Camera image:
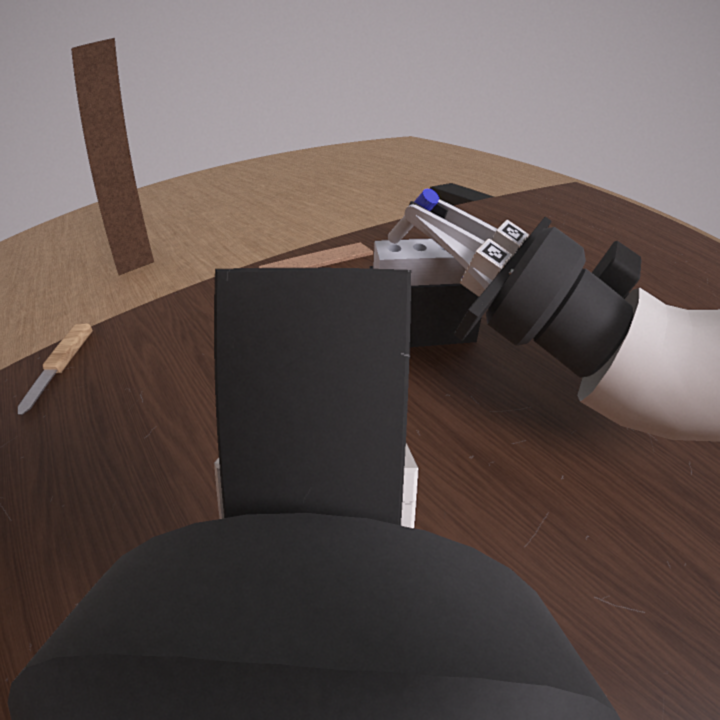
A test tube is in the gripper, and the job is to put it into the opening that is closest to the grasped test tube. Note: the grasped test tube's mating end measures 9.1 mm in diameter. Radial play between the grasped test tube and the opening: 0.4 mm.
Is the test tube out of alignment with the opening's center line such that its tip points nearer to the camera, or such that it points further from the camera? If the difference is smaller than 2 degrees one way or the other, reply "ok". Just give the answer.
further
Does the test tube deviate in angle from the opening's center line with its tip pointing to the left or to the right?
left
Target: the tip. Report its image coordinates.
(392, 238)
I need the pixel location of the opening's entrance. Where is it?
(394, 248)
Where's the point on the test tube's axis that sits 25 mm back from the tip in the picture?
(410, 218)
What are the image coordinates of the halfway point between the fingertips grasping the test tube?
(413, 204)
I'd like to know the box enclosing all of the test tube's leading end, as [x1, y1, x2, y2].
[387, 234, 398, 243]
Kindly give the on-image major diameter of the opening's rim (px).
14
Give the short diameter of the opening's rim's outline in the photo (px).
8
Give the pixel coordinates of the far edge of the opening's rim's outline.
(394, 244)
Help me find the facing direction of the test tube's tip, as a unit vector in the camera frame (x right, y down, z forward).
[-0.40, 0.30, 0.87]
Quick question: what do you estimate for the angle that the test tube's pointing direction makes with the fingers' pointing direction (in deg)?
71.7
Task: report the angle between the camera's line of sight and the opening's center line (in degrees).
55.6
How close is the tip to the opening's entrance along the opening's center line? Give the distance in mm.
8.4 mm
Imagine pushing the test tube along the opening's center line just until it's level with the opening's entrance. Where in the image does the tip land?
(392, 248)
